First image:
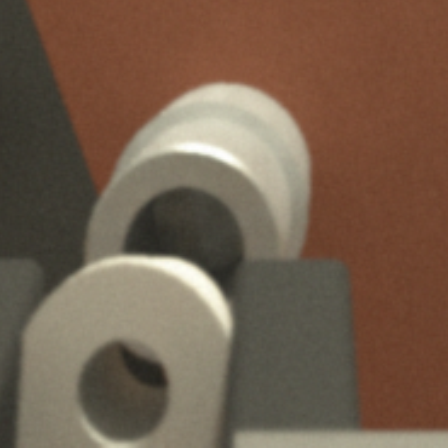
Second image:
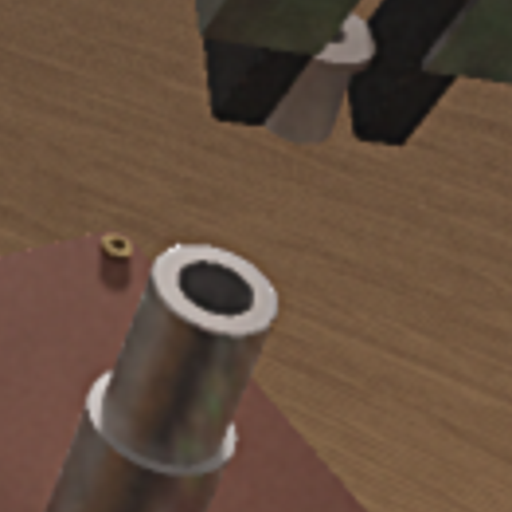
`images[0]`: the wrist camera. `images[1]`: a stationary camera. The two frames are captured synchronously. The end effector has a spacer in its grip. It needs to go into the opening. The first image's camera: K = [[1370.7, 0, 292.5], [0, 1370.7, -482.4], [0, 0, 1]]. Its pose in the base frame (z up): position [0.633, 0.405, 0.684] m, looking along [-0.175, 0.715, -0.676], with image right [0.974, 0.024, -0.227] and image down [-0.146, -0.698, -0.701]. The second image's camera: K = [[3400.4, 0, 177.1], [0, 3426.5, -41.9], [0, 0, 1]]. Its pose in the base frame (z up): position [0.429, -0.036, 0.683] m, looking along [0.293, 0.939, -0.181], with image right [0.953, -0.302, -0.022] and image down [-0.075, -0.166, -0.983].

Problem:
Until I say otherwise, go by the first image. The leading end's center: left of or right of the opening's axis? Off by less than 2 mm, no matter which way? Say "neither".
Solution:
neither

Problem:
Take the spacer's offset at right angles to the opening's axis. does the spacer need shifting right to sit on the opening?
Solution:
no

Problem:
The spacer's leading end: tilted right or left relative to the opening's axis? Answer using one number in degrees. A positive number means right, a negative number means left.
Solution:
1.8

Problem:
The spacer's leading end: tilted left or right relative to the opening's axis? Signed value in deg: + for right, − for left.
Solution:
1.8

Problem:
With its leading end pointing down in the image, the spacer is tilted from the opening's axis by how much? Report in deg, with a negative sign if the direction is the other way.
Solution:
2.1

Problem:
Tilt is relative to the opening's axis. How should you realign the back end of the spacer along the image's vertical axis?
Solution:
Tilt it down

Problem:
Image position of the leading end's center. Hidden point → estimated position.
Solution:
(159, 341)

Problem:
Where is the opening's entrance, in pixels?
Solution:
(183, 254)

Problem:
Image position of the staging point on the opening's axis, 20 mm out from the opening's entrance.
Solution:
(161, 298)

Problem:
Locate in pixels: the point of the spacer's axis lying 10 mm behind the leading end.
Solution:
(139, 370)

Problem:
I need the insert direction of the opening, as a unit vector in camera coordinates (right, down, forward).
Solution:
[0.03, 0.32, 0.95]

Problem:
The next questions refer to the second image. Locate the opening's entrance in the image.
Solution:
(215, 288)

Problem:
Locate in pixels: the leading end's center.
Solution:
(294, 120)

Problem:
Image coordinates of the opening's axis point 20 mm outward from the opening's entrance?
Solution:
(255, 190)

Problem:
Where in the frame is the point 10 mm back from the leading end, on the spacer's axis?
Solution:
(313, 67)

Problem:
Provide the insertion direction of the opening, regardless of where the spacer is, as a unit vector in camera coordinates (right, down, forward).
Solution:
[-0.30, 0.79, 0.53]

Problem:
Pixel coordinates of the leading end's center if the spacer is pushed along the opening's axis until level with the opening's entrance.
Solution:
(225, 290)

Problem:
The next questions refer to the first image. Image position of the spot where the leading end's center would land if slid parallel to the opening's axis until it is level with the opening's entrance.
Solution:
(198, 257)
